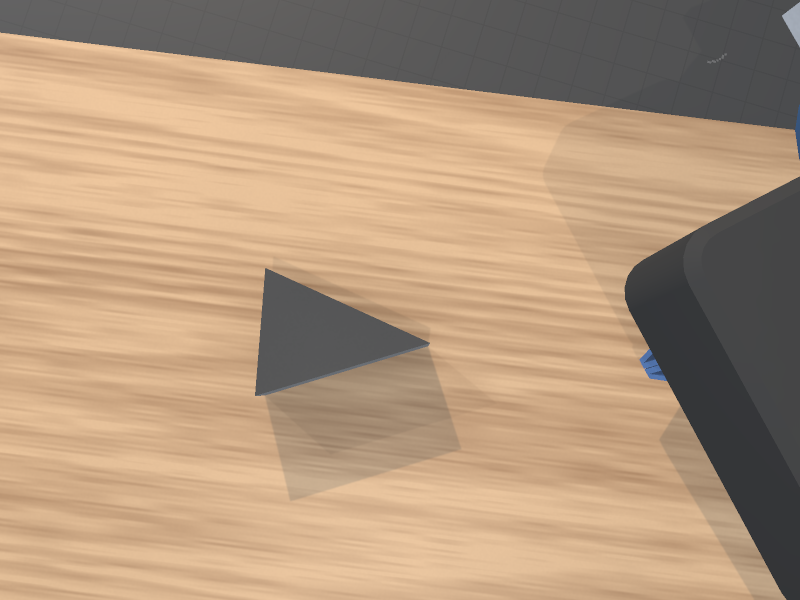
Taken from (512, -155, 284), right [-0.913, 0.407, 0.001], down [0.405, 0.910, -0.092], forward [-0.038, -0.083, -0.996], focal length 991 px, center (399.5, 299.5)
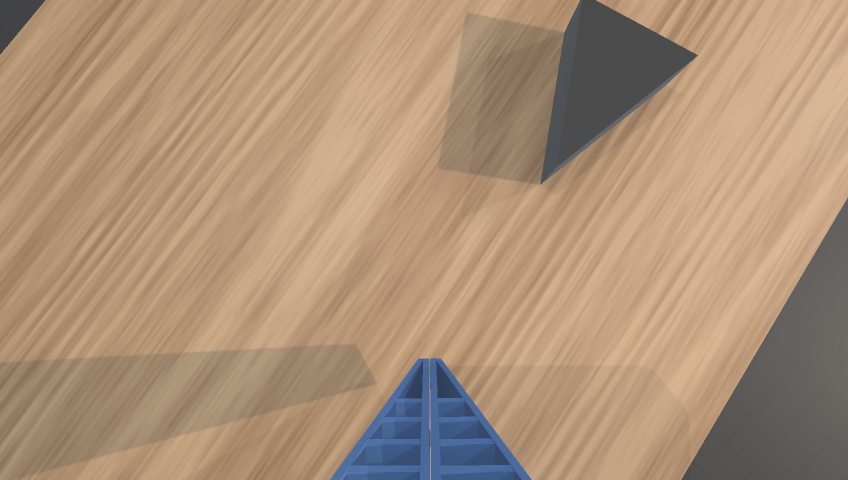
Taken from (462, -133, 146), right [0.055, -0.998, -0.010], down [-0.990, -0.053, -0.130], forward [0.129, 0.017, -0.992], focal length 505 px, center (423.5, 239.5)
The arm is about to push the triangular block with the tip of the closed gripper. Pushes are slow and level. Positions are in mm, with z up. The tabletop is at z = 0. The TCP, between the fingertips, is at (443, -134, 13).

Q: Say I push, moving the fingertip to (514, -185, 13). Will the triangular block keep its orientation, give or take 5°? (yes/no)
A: yes

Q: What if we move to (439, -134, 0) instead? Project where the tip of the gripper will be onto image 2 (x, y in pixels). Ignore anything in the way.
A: (428, 386)
